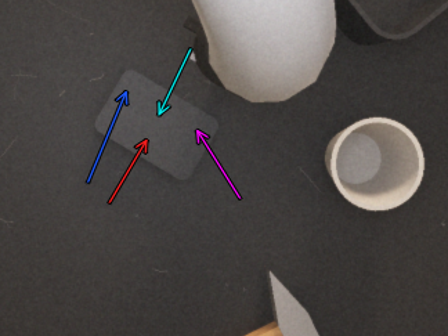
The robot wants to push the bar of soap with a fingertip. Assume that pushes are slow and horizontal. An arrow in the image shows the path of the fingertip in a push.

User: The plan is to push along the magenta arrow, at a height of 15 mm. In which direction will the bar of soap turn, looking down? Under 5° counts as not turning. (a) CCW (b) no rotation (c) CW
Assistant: a
